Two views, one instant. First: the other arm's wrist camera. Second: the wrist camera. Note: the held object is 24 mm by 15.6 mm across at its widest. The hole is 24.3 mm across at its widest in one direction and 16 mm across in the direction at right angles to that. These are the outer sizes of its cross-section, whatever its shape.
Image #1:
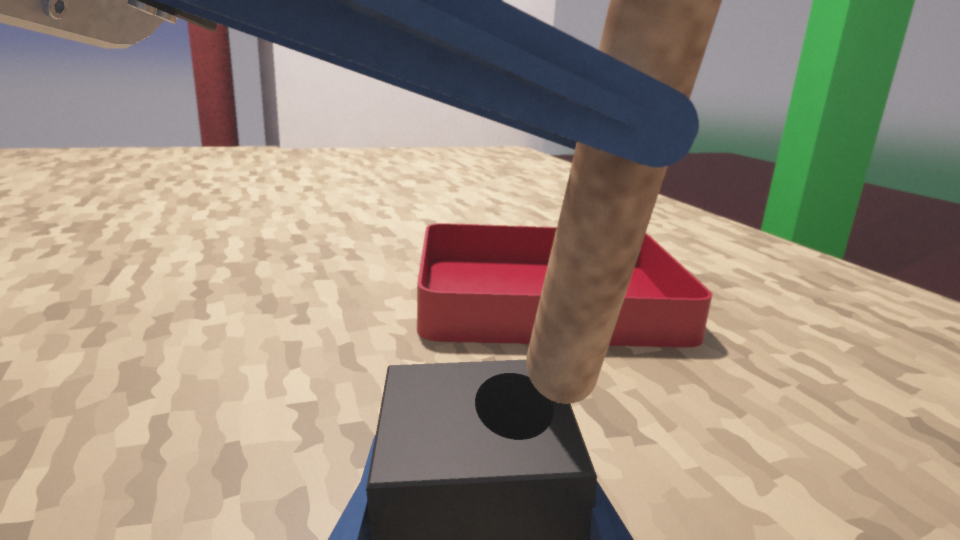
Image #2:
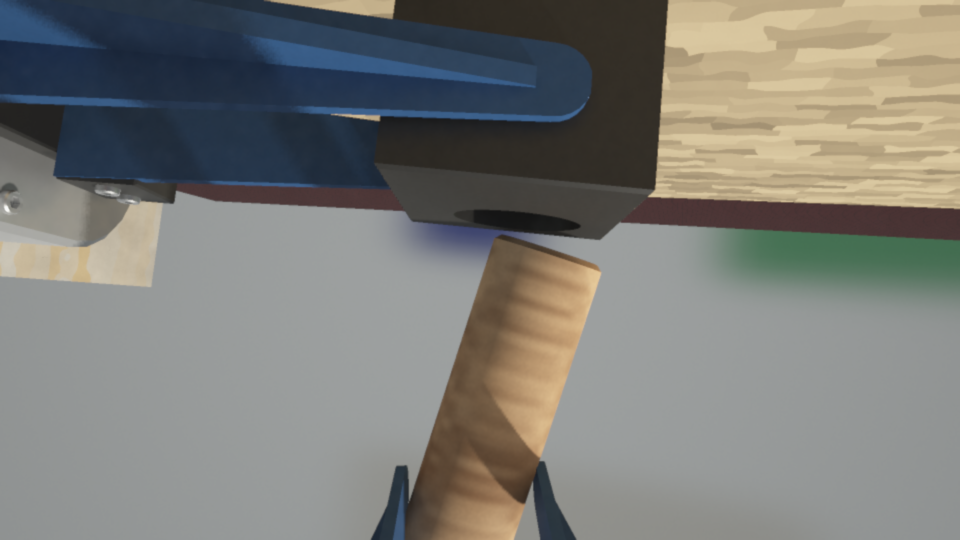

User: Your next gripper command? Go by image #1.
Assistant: Tilt the held object's rear end 10° left and 11° away from the camera, pivoting on its tip. Twist it 13° counterclockwise, as seen from its rear end. Shift the held object 9.7 mm left and 9.5 mm towards the camera. Then push it straight in.
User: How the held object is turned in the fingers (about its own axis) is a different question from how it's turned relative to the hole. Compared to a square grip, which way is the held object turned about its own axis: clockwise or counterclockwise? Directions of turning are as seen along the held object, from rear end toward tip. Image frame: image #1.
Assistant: Clockwise
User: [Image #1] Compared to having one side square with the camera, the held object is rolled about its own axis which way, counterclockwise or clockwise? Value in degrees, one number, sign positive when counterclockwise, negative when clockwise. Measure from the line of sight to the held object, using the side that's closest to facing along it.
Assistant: +7
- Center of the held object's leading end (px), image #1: (561, 368)
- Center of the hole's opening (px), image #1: (514, 403)
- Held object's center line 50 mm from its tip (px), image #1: (622, 148)
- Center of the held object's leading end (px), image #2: (549, 250)
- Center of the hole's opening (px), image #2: (516, 220)
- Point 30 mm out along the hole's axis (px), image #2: (501, 379)
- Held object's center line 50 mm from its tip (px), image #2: (476, 475)
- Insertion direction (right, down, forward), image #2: [0.10, -0.99, 0.12]
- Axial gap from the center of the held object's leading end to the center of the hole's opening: 3.1 mm
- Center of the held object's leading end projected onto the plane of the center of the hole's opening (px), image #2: (551, 235)
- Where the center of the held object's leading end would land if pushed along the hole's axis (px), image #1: (560, 380)
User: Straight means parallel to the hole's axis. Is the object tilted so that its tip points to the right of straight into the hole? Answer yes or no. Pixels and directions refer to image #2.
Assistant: yes
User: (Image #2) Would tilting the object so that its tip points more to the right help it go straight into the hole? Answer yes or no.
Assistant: no
